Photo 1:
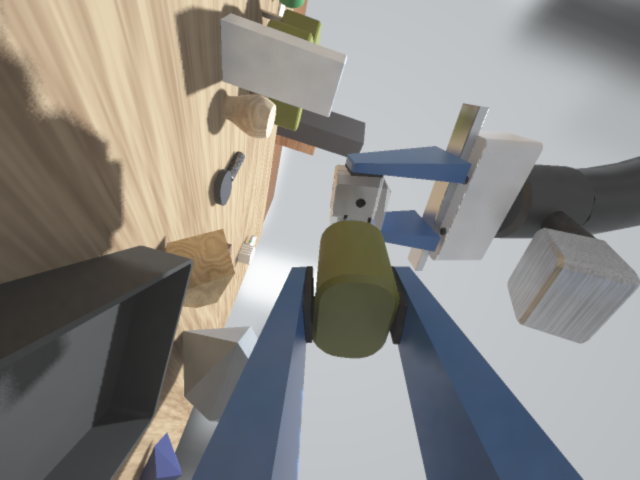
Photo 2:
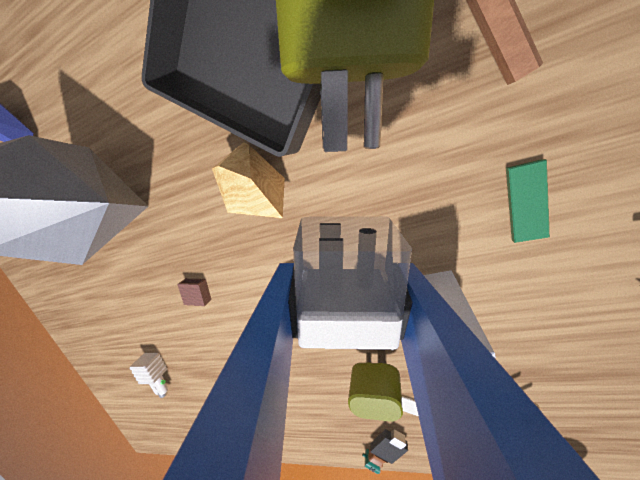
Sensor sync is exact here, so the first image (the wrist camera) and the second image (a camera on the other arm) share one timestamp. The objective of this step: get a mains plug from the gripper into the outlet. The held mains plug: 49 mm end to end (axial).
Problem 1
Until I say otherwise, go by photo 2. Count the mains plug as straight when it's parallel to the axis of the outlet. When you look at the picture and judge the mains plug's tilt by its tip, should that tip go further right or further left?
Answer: The tip should go further left.
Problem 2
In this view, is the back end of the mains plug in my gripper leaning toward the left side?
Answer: Yes
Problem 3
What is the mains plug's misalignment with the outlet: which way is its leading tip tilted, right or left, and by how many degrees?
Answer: Right, 2 degrees
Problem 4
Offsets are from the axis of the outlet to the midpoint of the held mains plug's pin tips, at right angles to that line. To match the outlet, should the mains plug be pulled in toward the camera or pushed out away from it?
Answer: Pulled in
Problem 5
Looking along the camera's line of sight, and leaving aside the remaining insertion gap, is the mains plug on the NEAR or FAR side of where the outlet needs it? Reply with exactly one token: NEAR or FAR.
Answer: FAR
